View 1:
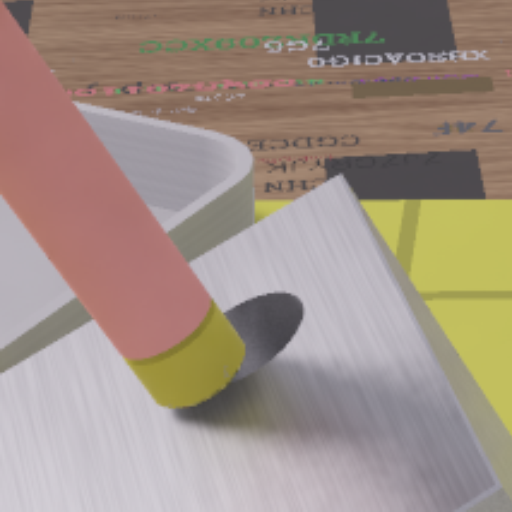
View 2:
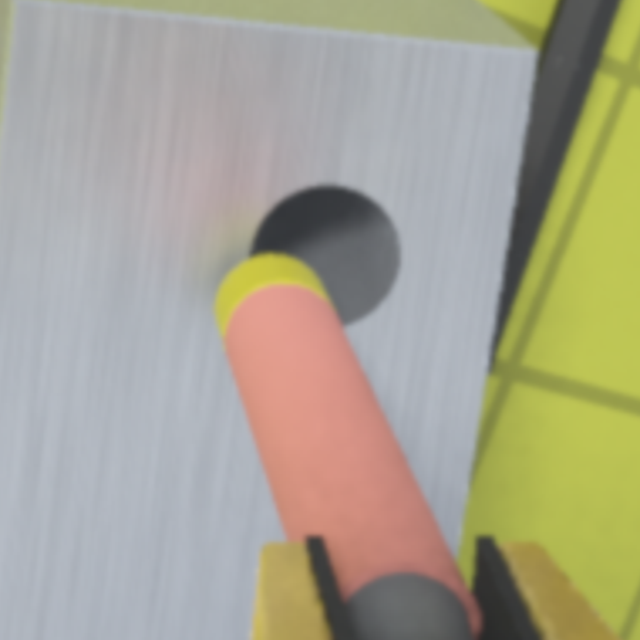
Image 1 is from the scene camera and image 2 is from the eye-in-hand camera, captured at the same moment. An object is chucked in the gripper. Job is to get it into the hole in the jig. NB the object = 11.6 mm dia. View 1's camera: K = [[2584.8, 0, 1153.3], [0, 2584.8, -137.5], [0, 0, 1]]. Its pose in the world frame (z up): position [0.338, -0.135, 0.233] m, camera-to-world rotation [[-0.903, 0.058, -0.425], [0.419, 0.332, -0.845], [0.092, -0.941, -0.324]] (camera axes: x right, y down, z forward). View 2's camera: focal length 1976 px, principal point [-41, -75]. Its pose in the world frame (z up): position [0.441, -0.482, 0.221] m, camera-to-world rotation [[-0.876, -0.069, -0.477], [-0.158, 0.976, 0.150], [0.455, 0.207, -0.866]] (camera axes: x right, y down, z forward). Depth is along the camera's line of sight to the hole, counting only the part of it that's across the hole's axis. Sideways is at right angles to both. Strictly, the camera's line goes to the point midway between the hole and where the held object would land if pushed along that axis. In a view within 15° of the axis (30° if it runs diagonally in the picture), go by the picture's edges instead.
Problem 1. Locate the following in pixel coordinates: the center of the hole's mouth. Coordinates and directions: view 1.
[243, 338]
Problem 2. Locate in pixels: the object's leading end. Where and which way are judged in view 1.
[203, 377]
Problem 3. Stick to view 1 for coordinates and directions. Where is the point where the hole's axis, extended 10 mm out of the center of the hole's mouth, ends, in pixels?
[200, 279]
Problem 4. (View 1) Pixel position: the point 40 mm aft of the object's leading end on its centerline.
[18, 123]
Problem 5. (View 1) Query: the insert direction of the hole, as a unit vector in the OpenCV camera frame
[0.32, 0.80, 0.51]
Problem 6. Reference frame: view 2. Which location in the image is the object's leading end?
[269, 304]
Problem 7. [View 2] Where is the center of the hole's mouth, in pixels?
[325, 257]
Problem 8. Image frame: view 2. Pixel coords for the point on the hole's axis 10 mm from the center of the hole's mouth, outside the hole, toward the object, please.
[343, 292]
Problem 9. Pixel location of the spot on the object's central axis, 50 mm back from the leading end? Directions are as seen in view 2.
[365, 545]
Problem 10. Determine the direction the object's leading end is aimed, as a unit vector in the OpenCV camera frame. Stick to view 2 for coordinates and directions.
[0.00, -0.19, 0.98]
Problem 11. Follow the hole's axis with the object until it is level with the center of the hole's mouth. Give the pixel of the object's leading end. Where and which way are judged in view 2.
[267, 299]
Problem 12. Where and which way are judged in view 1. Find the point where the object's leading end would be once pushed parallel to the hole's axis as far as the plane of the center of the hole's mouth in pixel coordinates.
[209, 385]
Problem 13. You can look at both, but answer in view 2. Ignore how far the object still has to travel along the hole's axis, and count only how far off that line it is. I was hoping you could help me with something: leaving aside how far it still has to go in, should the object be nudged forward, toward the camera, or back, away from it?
forward
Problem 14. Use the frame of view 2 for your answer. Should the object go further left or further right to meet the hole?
right
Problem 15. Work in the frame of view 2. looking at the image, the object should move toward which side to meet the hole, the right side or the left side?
the right side
